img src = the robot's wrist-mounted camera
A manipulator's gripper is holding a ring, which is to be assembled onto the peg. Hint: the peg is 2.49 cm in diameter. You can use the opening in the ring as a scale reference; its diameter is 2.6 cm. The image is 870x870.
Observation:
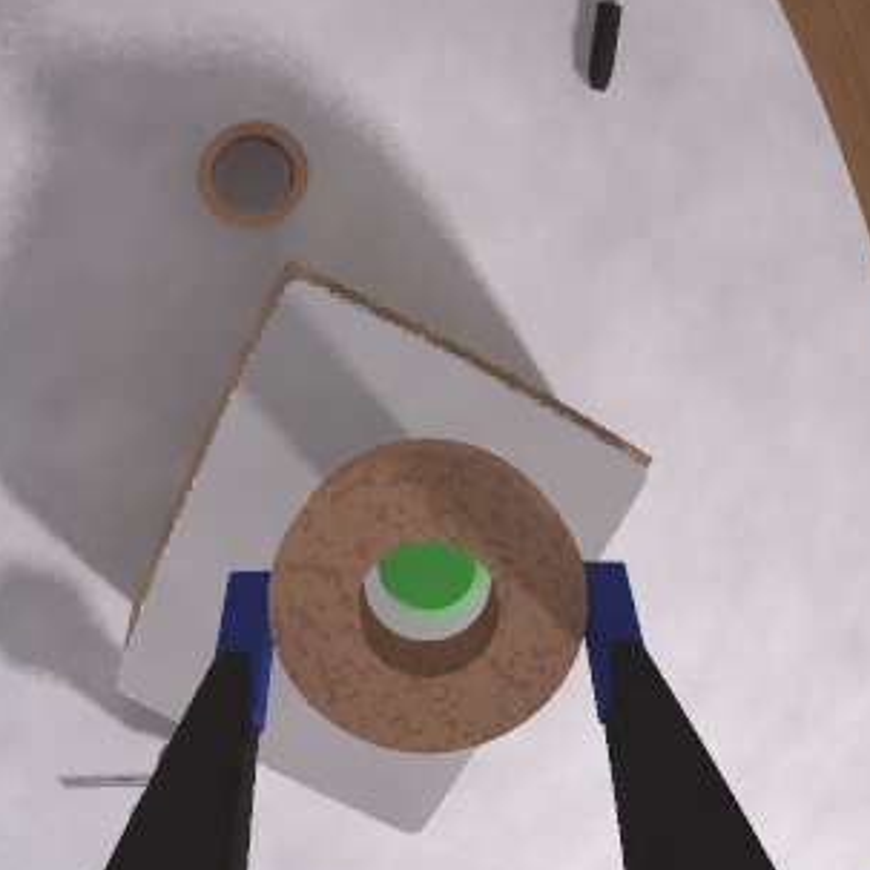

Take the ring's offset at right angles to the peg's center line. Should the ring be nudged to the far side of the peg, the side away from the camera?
Yes

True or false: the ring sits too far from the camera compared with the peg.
False
